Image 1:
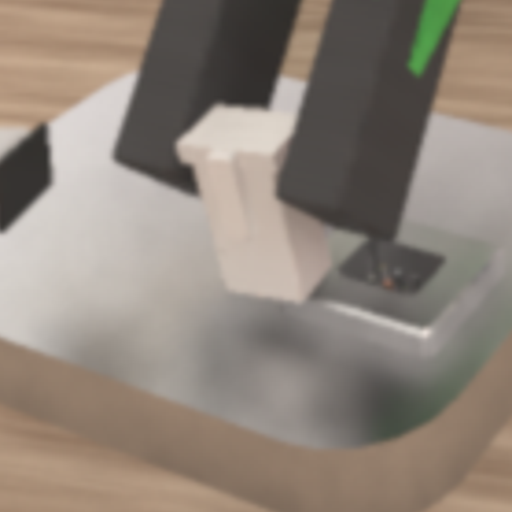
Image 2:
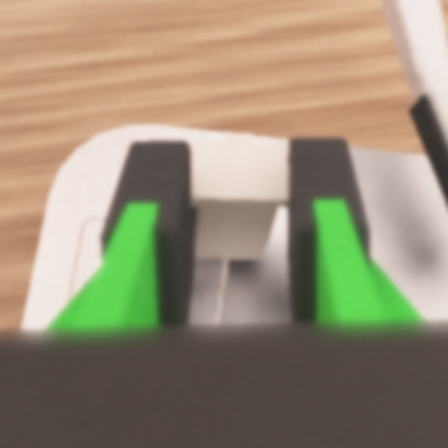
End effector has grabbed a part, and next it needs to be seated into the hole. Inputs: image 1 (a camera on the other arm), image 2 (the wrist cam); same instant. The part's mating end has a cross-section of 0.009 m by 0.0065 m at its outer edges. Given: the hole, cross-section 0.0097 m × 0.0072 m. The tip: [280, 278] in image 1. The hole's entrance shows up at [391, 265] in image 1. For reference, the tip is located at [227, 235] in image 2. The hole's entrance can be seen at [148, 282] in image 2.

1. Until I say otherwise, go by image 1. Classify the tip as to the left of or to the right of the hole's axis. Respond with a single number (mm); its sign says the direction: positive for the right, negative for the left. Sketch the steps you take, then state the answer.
Tip at [280, 278], hole at [391, 265]
Gap along the axis ≈ 0.5 mm
Pushed straight in, it lands at [280, 282]
Its miss has a component of 112.2 px to the left
Scale that way ≈ 10.02 px/mm
Offset = 112.2 / 10.02 = 11.2 mm
So: -11.2
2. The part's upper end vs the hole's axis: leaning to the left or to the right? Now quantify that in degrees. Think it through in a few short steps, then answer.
Tip at [280, 278]
10 mm back along its center line: [259, 195]
If it were straight, that would be at [266, 195]
The difference has a component of 7.2 px to the left
At about 10.49 px/mm, that's 7.2 / 10.49 = 0.7 mm
Its upper end leans asin(0.7 / 10) = 4° that way, so its tip points to the right
So: 4° left
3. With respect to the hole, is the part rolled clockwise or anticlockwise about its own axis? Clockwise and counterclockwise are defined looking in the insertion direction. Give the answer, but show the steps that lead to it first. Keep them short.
Across its tip, its midline runs from [241, 273] to [319, 284]
Matched to the hole, that would run from [244, 270] to [316, 287]
So it's rolled about 7° anticlockwise
So: Anticlockwise
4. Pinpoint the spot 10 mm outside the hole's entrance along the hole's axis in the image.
[381, 182]
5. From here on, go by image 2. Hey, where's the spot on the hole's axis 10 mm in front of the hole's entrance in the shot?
[143, 251]
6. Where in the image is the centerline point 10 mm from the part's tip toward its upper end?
[234, 199]
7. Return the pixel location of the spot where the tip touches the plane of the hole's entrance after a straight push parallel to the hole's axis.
[227, 236]
